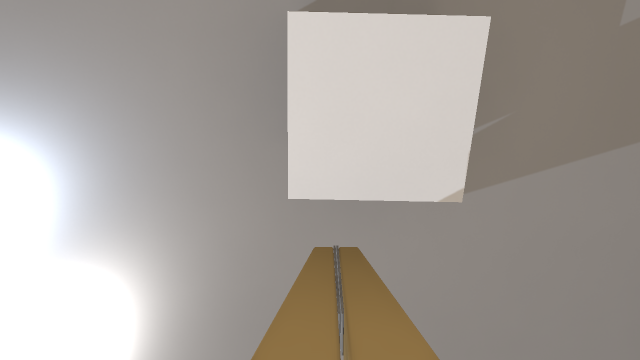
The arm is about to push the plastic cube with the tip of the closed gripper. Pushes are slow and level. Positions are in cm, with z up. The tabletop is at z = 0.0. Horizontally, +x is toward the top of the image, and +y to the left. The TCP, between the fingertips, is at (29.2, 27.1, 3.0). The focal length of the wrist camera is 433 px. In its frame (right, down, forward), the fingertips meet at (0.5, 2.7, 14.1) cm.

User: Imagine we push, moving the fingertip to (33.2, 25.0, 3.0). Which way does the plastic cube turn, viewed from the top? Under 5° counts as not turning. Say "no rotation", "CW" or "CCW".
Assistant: CCW
